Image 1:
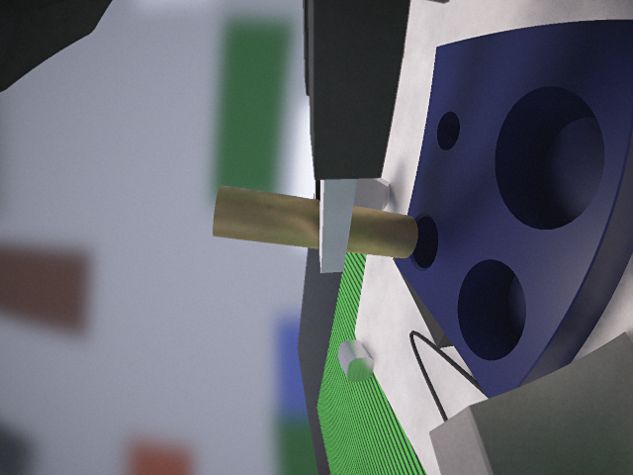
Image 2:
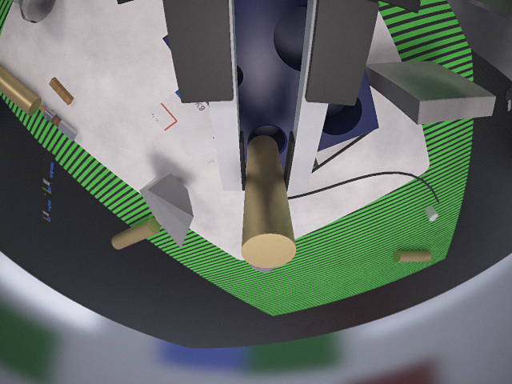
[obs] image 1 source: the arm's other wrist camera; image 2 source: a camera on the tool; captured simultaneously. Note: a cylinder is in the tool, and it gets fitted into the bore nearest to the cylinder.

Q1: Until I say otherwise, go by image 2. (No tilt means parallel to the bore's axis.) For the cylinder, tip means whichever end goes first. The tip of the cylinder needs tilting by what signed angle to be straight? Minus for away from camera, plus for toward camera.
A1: +6°

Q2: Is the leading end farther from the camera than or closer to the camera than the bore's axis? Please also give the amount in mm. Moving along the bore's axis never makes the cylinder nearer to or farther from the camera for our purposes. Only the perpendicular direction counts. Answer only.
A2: Farther, 1.0 mm
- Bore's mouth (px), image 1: (422, 242)
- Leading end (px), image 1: (405, 236)
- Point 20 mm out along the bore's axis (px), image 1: (391, 240)
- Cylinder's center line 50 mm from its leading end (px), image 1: (322, 224)
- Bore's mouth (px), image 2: (267, 142)
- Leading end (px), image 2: (262, 149)
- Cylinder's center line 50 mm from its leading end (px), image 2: (265, 184)
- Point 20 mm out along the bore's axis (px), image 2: (269, 155)
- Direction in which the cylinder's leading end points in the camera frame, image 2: [0.00, -0.59, 0.81]
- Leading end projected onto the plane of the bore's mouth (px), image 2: (262, 143)
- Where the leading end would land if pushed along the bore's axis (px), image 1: (418, 237)
